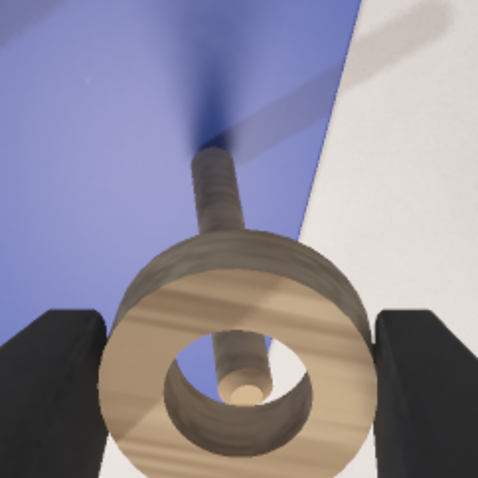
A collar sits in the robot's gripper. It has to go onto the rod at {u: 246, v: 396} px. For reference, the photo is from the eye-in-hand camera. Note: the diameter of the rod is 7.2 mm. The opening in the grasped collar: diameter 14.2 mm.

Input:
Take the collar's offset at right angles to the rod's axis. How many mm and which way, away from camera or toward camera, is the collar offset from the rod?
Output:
25 mm toward the camera.
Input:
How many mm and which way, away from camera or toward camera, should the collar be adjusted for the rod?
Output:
25 mm away from the camera.
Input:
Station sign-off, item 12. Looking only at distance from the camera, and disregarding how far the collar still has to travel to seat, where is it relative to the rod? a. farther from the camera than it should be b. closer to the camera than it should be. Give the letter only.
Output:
b
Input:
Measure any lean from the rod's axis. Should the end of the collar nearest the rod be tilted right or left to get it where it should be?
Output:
left
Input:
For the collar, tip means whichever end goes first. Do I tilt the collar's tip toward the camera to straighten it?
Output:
Yes.
